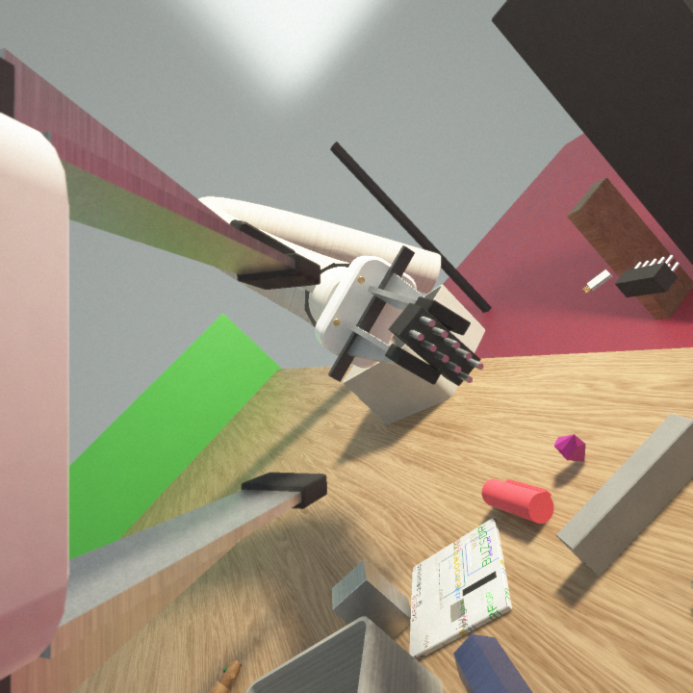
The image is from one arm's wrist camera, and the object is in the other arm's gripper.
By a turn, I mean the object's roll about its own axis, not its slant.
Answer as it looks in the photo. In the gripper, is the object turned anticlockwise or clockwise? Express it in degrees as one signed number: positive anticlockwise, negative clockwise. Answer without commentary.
-10
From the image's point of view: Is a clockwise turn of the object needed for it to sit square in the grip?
No
